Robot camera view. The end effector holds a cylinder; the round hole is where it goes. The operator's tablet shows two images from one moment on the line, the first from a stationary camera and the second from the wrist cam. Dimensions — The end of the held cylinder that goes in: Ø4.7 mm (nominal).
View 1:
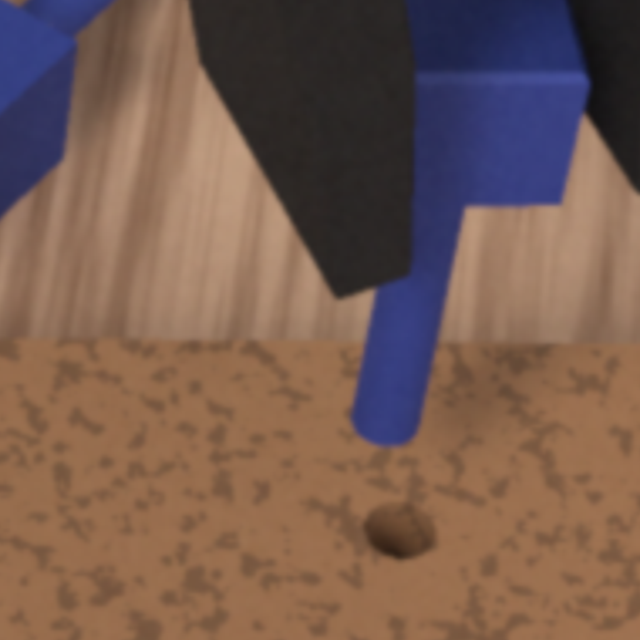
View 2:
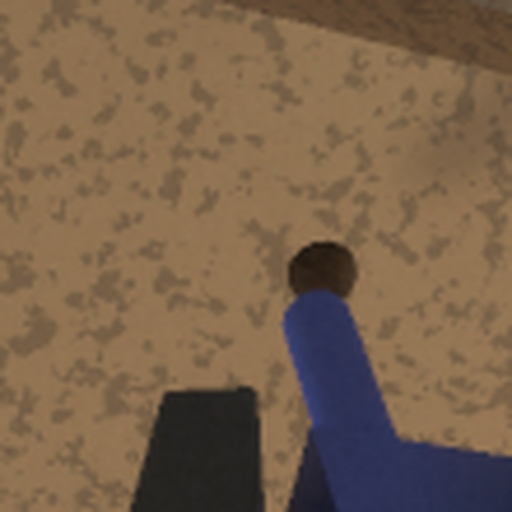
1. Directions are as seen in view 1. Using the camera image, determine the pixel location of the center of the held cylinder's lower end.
[385, 420]
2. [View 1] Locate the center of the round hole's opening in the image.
[400, 530]
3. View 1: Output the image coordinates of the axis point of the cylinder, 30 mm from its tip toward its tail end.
[447, 114]
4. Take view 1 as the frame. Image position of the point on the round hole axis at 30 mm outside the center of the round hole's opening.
[461, 240]
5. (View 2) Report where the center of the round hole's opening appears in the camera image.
[322, 273]
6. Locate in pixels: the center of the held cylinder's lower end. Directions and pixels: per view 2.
[317, 322]
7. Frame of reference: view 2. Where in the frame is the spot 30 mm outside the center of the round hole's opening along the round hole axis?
[397, 482]
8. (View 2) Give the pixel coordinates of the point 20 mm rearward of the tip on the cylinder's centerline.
[367, 469]
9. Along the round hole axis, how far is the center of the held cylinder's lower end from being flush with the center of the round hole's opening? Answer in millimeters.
11 mm
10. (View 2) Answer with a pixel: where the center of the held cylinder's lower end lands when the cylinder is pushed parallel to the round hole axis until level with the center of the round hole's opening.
[294, 255]
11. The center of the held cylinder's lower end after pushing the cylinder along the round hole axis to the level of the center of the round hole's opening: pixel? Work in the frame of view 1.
[365, 520]
